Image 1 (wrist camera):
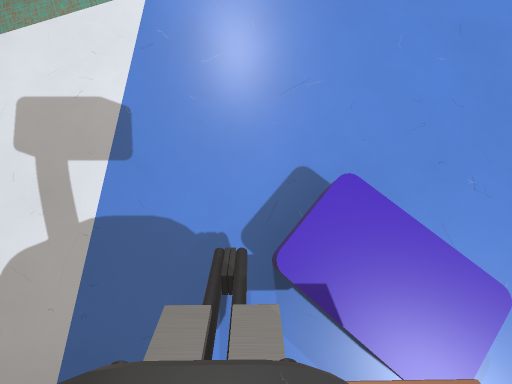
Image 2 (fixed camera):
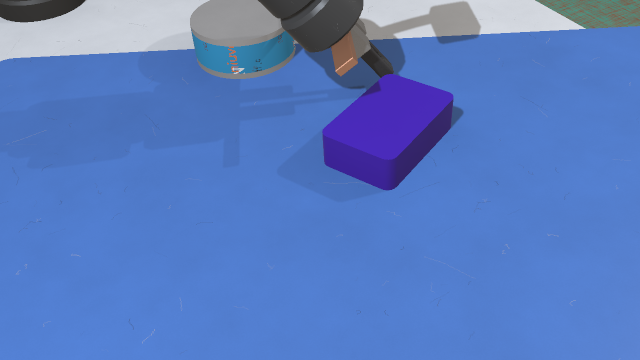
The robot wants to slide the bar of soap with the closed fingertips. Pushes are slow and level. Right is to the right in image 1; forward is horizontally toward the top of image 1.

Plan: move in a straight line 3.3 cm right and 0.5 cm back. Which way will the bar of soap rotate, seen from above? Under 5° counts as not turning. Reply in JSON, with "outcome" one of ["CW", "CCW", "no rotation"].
{"outcome": "no rotation"}
